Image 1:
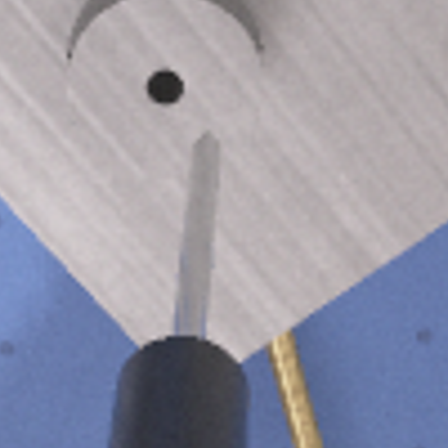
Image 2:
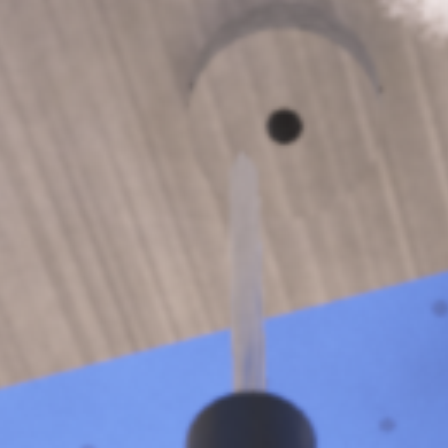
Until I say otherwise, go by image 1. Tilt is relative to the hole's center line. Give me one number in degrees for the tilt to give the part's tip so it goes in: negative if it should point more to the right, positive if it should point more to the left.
+3°

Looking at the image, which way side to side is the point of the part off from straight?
Right

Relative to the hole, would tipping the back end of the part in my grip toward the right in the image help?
Yes

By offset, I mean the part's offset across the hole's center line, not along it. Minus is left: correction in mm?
-3 mm

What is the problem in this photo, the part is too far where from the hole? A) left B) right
B

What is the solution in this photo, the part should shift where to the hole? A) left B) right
A

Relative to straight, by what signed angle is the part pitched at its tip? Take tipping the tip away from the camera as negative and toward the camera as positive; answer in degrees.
-2°

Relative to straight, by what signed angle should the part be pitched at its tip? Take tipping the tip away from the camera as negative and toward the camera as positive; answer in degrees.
+2°

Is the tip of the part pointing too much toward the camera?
No
